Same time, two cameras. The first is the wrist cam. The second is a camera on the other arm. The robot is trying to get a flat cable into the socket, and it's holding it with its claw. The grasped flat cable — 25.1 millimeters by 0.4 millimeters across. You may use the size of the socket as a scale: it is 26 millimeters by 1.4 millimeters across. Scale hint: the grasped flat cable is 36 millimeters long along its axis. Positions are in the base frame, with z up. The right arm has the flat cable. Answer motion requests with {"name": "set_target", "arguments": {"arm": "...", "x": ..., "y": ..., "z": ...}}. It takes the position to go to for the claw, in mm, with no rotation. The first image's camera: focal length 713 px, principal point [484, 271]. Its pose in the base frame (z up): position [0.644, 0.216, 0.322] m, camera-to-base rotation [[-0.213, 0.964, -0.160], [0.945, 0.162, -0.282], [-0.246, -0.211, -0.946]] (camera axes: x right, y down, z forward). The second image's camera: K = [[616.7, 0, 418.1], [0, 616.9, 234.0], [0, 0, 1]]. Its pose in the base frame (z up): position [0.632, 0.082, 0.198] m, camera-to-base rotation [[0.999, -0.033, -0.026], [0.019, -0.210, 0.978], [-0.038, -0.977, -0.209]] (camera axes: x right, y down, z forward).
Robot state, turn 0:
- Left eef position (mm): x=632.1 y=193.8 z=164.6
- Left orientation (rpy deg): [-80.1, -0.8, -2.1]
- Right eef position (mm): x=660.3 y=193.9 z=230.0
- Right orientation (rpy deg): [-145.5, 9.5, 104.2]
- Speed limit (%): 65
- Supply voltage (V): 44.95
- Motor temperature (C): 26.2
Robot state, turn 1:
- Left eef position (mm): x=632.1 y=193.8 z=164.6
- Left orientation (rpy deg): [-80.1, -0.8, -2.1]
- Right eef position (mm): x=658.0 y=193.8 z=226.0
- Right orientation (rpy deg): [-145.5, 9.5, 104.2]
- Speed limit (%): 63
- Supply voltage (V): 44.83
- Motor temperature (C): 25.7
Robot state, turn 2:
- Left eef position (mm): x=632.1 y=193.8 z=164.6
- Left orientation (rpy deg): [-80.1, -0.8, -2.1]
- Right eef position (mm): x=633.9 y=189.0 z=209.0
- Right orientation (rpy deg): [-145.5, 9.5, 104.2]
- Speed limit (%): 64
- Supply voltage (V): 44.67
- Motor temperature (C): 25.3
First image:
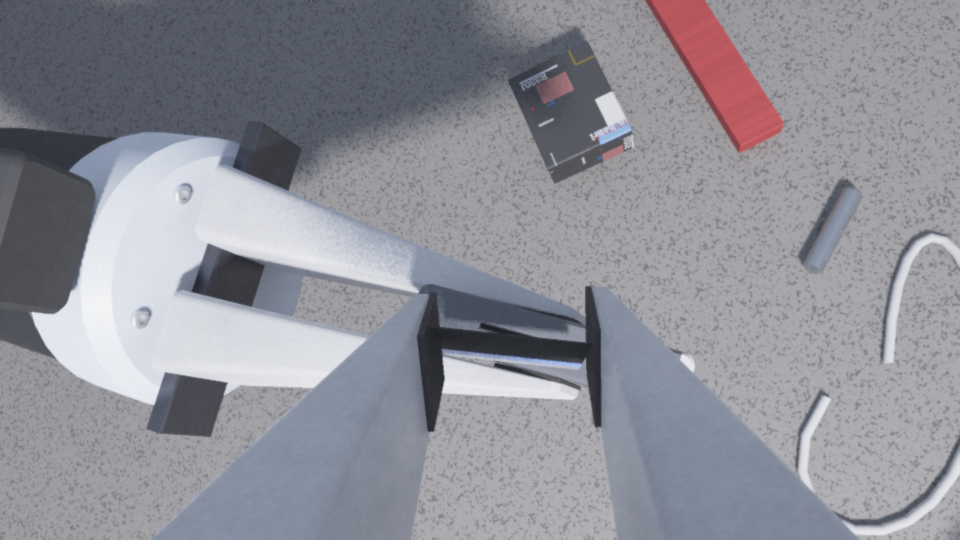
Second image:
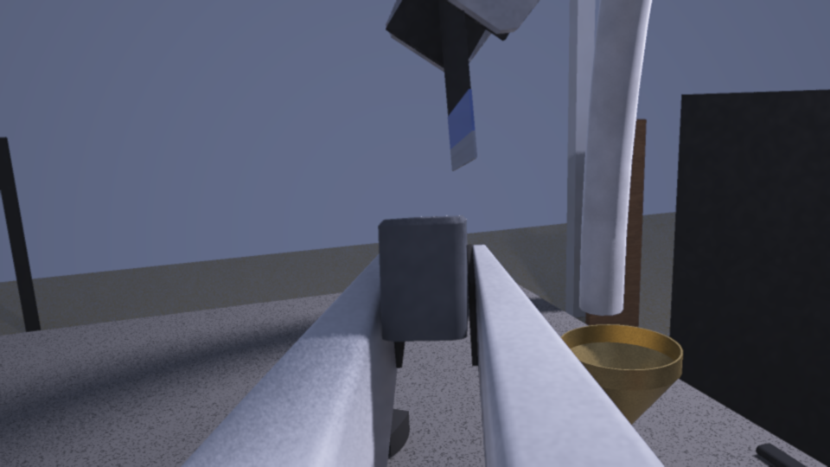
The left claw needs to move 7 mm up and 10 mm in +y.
{"name": "set_target", "arguments": {"arm": "left", "x": 632.1, "y": 203.8, "z": 171.6}}

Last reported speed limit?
64%
